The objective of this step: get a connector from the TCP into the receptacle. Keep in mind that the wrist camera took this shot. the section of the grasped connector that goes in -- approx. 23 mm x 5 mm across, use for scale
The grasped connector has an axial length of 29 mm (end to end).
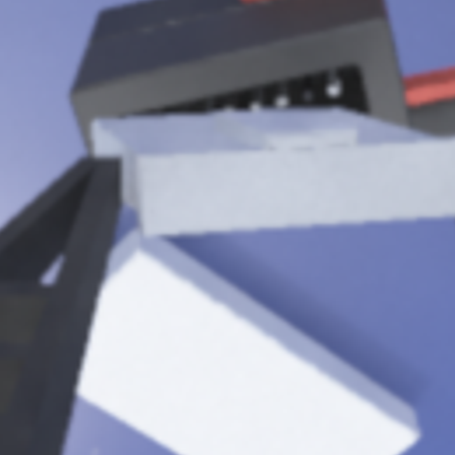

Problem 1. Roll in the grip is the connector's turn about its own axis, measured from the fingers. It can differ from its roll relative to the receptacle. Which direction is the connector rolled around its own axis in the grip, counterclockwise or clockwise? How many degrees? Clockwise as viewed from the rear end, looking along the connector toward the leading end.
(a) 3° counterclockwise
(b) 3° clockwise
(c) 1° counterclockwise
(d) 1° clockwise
a
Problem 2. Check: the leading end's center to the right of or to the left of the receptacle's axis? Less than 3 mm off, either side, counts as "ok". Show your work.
Leading end at (220, 141), receptacle at (242, 117)
Gap along the axis ≈ 4.7 mm
Pushed straight in, it lands at (222, 121)
Its miss has a component of 20.0 px left
Scale that way ≈ 10.73 px/mm
Offset = 20.0 / 10.73 = 1.9 mm
=> ok
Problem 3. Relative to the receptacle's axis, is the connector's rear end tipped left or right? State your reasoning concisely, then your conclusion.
Leading end at (220, 141)
20 mm back along its center line: (279, 169)
If it were straight, that would be at (211, 245)
The difference has a component of 61.9 px right
At about 12.95 px/mm, that's 61.9 / 12.95 = 4.8 mm
Its rear end leans asin(4.8 / 20) = 14° that way, so its leading end points left
=> right
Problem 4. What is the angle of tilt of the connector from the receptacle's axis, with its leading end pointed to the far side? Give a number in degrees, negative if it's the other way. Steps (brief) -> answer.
Leading end at (220, 141)
20 mm back along its center line: (279, 169)
If it were straight, that would be at (211, 245)
The difference has a component of 71.0 px to the near side
At about 11.58 px/mm, that's 71.0 / 11.58 = 6.1 mm
Its rear end leans asin(6.1 / 20) = 18° that way, so its leading end points to the far side
=> +18
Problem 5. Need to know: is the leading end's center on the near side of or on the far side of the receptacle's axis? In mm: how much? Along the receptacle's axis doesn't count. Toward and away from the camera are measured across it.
0.6 mm to the far side
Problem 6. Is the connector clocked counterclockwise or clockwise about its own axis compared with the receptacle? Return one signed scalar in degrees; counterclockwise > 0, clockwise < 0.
-15
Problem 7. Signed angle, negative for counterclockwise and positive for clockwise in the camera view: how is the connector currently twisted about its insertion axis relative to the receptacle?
15°
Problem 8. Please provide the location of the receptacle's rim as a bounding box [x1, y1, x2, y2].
[112, 61, 372, 170]
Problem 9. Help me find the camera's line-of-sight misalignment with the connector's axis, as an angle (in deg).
14
